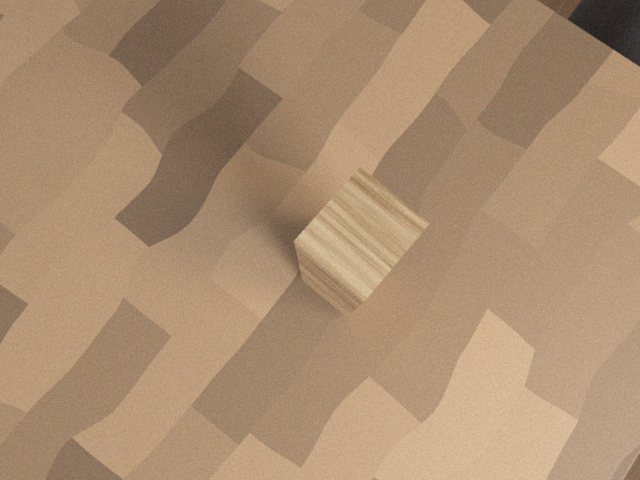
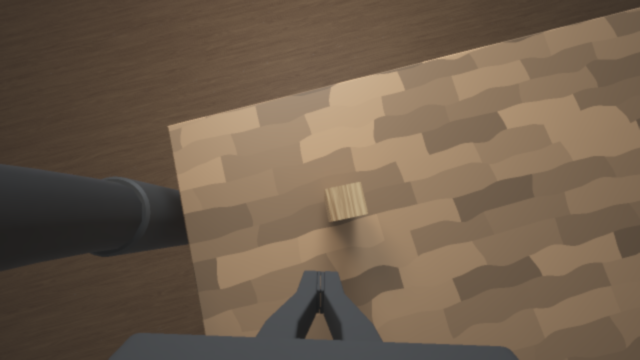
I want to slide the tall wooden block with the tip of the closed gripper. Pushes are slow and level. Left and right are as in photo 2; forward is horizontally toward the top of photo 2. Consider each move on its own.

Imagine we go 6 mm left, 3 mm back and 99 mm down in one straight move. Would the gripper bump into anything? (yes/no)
no

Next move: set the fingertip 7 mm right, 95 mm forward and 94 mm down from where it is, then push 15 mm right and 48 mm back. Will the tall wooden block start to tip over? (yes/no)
yes

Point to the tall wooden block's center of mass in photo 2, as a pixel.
(342, 205)
